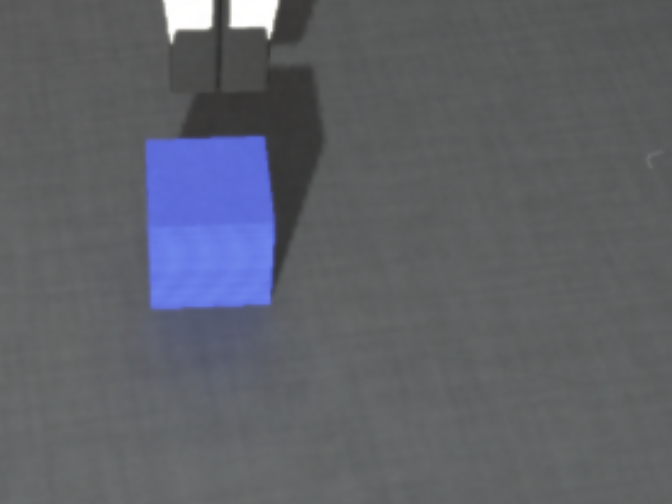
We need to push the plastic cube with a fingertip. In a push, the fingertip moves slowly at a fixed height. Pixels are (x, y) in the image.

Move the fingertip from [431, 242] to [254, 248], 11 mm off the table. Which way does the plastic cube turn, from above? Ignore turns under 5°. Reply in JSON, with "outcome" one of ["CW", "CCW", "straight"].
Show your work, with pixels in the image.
In the image, it goes mostly left.
The center of mass is at [207, 222].
The push's line passes below the center of mass.
Pushing left, below the center of mass, turns it clockwise.
Answer: {"outcome": "CW"}
